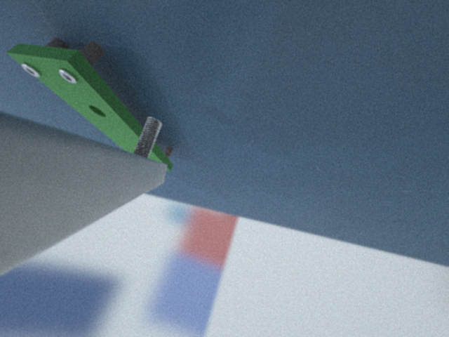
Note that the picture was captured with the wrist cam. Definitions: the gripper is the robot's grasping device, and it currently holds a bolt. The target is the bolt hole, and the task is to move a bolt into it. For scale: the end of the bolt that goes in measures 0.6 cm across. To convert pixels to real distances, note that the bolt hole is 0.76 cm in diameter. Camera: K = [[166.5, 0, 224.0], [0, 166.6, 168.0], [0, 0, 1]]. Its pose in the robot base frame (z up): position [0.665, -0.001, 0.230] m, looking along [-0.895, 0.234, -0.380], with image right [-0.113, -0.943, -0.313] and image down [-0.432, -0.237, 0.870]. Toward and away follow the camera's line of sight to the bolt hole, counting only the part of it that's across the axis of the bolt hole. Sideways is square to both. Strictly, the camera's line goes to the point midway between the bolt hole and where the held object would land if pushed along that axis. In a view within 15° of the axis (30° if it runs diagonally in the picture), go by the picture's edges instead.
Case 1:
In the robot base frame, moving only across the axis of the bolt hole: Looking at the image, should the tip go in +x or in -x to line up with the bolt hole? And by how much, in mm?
-x, 2.5 mm
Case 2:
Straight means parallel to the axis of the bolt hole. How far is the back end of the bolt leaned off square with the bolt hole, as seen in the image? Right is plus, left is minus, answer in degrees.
8°
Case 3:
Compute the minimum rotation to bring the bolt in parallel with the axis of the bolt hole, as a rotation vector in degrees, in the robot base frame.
[-2, 9, 0]
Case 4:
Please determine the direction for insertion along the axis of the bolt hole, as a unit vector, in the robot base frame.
[0.00, 0.00, -1.00]
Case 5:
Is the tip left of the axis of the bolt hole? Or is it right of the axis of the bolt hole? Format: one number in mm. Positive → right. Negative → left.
19.3
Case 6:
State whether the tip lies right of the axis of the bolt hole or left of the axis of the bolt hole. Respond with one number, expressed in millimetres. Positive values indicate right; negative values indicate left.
19.3
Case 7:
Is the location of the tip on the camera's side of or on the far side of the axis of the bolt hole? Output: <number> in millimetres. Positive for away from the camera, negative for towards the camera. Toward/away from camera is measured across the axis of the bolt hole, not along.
-28.6
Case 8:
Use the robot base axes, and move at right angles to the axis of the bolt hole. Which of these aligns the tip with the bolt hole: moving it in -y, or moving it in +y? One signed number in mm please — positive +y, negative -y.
34.5
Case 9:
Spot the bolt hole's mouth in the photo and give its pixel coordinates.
(97, 111)
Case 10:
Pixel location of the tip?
(155, 120)
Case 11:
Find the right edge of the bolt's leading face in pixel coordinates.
(161, 124)
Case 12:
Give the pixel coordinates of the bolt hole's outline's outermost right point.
(106, 116)
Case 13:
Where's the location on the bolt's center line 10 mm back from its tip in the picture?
(146, 142)
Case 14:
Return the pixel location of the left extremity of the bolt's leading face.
(148, 117)
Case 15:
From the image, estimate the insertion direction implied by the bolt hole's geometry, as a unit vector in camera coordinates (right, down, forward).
[0.31, -0.87, 0.38]
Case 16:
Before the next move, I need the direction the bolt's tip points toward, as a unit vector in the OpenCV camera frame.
[0.26, -0.94, 0.25]
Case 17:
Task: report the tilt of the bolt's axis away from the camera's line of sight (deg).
69°
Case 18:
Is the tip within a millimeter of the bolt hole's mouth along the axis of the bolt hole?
Yes
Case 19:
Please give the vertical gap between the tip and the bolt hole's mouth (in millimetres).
0.6 mm
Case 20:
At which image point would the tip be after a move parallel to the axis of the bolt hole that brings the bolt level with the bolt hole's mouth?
(155, 119)
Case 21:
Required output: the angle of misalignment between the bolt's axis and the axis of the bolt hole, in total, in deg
9°
